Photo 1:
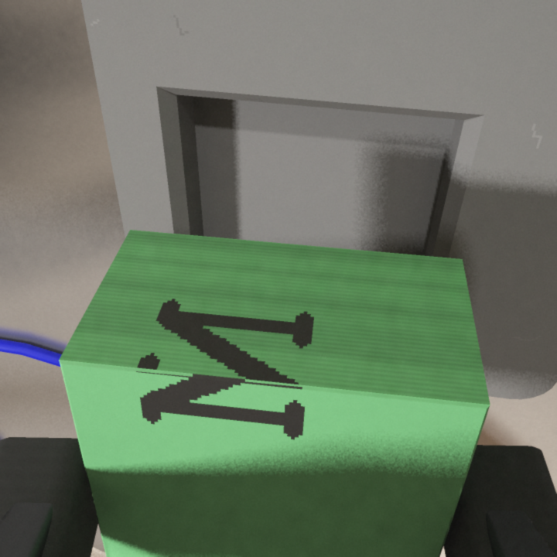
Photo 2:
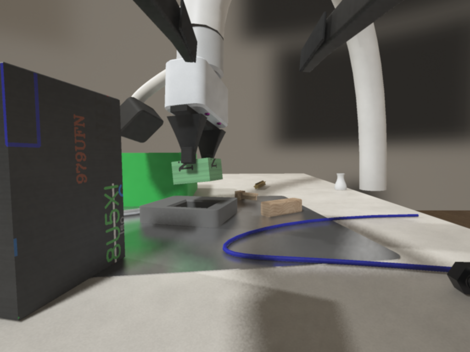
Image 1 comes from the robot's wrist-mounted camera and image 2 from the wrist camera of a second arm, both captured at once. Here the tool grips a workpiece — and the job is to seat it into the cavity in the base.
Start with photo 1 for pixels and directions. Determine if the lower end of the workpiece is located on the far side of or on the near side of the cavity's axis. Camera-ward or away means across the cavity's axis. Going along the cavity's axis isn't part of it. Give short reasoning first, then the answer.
Photo 1: leading end at (287, 362), cavity at (308, 229)
Photo 2: leading end at (199, 181), cavity at (195, 203)
Let g be the gap along the axis, d the offset away from photo 1's camera, and s the offset to the right in photo 1
s ≈ 0.5 mm
In photo 1 it looks 17.5 mm out along the axis: 0.63 g + 0.78 d = 17.5
In photo 2 it looks 21.4 mm out along the axis: 0.98 g - 0.09 d + 0.15 s = 21.4
Solving: g = 22.2 mm, d = 4.5 mm
So: Far side
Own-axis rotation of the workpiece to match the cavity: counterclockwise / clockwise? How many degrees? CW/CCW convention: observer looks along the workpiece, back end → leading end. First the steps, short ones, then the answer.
Across its leading end, its midline runs from (146, 348) to (432, 377)
Matched to the cavity, that would run from (146, 348) to (432, 377)
So it's rolled about 0°
So: 0°
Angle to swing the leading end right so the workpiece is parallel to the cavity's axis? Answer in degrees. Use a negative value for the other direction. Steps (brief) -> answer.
Leading end at (287, 362)
20 mm back along its center line: (267, 494)
If it were straight, that would be at (261, 504)
The difference has a component of 4.7 px right
At about 9.35 px/mm, that's 4.7 / 9.35 = 0.5 mm
Its back end leans asin(0.5 / 20) = 1° that way, so its leading end points left
So: 1
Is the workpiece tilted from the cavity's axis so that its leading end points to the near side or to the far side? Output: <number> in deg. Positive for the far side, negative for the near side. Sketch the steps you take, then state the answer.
If it were straight, the workpiece would be seen about 51° from end-on
It's seen about 45° from end-on
Its back end leans 51 - 45 = 6° to the near side, so its leading end points to the far side
So: 6
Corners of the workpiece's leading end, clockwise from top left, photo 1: (130, 228), (462, 257), (410, 468), (157, 440)
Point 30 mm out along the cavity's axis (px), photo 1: (278, 388)
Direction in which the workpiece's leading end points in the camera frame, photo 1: [0.11, -0.60, 0.79]
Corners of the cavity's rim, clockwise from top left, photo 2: (169, 206), (186, 199), (219, 200), (206, 207)
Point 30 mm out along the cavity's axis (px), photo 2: (195, 174)
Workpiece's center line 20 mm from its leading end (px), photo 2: (197, 162)
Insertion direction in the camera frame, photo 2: [0.01, 1.00, 0.06]
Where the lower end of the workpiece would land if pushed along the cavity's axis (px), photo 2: (199, 203)
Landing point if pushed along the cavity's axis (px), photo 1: (307, 253)
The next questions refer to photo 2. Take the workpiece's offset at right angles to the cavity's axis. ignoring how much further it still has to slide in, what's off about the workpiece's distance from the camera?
it's too close
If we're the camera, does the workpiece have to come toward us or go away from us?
away from us
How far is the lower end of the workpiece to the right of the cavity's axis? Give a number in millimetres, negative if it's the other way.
4.3
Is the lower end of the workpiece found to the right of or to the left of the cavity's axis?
Right
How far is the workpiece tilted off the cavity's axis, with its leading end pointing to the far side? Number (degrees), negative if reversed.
-4
